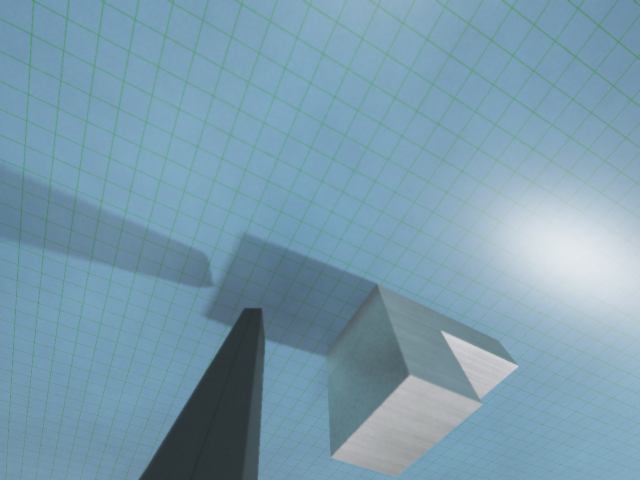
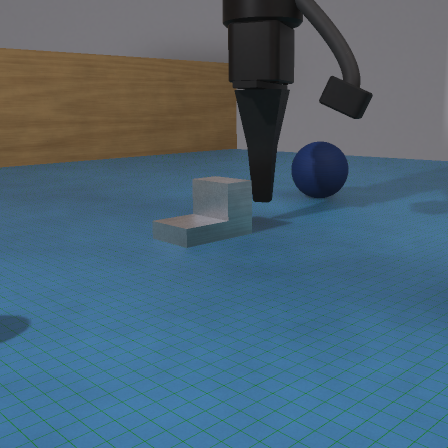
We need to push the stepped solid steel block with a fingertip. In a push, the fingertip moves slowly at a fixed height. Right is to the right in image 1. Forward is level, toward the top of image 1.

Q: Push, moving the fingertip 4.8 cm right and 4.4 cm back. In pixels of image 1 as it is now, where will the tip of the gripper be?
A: (375, 398)

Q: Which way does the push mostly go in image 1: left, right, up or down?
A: right

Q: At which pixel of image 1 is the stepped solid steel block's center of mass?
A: (406, 370)

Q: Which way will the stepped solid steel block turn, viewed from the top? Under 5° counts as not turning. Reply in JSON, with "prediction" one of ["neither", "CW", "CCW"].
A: {"prediction": "CCW"}

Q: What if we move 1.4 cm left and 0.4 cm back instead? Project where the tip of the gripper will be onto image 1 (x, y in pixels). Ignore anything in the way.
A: (221, 332)

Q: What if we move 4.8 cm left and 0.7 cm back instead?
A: (131, 337)

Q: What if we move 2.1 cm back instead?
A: (261, 363)

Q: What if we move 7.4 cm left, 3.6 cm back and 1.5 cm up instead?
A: (59, 426)

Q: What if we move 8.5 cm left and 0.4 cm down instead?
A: (35, 317)

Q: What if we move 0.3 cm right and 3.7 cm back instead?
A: (272, 389)
